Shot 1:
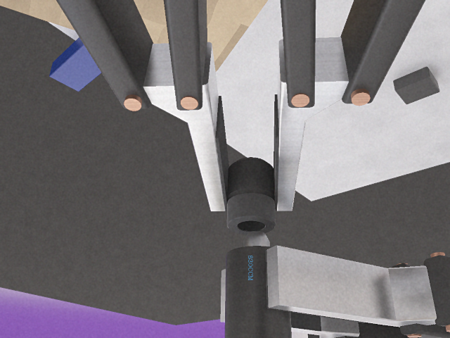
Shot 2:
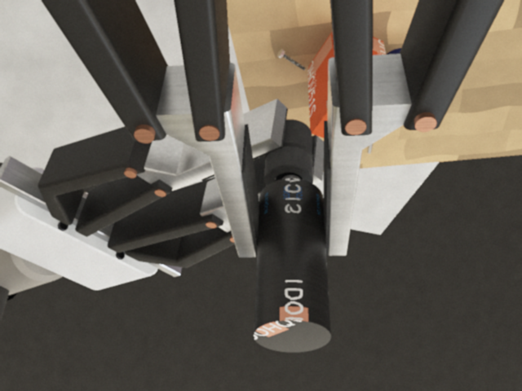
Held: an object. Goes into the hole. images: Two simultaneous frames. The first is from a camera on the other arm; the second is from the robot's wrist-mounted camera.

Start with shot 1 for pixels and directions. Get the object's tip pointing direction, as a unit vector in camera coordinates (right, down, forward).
[0.02, -0.88, 0.48]

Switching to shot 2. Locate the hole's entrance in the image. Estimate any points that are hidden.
(288, 181)

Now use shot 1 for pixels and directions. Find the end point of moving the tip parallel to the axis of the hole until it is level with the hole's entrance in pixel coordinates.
(256, 228)

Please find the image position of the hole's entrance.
(251, 226)

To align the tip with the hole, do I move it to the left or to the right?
Left

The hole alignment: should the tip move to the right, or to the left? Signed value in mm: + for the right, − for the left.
-1.7

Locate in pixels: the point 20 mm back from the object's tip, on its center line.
(257, 292)

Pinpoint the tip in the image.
(256, 234)

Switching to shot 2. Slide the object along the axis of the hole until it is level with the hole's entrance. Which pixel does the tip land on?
(291, 176)

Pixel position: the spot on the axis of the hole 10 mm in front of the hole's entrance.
(288, 204)

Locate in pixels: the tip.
(291, 181)

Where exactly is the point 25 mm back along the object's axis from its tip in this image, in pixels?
(291, 243)

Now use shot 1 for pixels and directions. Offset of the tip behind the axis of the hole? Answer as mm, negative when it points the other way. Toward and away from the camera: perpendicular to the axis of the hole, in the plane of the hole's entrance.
2.3

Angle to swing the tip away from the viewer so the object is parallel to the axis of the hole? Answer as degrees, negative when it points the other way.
1

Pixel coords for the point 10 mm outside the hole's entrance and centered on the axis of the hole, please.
(251, 254)

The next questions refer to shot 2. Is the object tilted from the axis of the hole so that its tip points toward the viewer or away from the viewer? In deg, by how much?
Away, 1 degree
